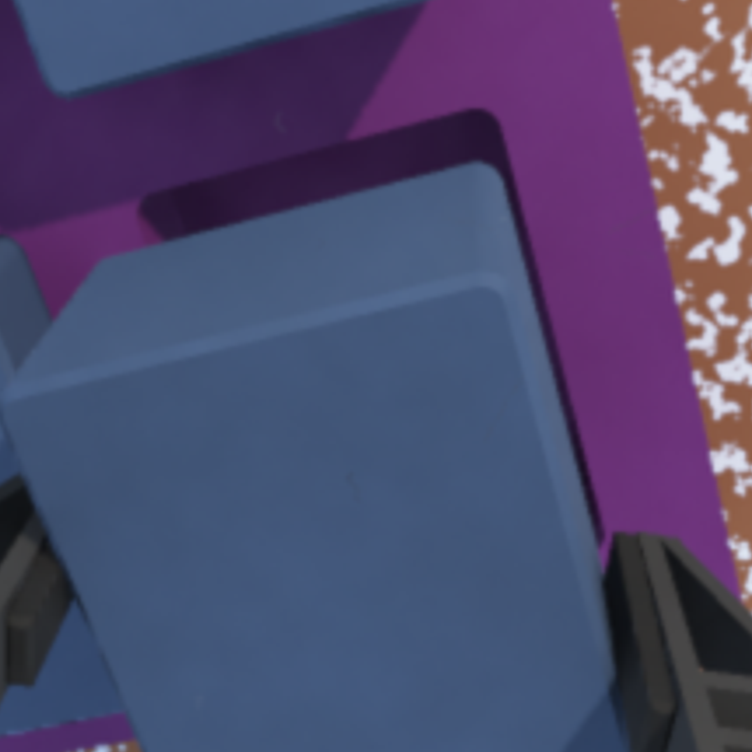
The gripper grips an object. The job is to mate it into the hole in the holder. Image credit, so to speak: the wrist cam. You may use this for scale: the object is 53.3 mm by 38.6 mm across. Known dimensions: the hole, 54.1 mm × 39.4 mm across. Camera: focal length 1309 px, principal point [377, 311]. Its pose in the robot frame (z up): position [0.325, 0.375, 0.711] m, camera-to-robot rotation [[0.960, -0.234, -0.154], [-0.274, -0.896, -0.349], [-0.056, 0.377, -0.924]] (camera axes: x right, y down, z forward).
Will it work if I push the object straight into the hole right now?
Yes. It's lined up and straight, so push it straight in.

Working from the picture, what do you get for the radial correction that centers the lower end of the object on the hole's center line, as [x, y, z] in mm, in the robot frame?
[0.1, -0.2, 0.0]

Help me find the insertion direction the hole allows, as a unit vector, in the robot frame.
[0.00, 0.00, -1.00]

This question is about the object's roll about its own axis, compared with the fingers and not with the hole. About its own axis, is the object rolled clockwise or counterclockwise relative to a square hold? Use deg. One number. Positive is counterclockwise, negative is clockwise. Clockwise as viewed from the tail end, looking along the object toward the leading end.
23

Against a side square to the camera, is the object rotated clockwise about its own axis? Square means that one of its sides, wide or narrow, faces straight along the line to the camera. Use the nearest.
No

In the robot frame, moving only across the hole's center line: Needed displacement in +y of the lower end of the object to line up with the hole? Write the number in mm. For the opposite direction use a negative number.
-0.2

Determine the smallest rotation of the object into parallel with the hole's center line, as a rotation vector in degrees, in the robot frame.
[0, 0, 0]

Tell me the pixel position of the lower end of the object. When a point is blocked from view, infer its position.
[368, 463]

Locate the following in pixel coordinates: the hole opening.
[379, 382]

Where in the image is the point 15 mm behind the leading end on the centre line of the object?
[357, 548]

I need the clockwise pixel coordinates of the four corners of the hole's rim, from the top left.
[128, 198], [495, 101], [609, 551], [283, 619]

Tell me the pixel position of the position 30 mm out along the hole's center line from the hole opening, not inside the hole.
[361, 528]

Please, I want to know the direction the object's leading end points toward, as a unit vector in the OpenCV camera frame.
[0.06, -0.38, 0.92]

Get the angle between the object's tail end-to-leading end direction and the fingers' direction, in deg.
0

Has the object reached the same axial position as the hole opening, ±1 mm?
No

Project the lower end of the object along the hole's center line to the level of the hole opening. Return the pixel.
[378, 381]

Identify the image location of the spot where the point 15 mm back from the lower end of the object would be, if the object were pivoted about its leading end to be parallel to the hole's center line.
[357, 548]

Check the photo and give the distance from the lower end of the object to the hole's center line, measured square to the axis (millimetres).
0.2
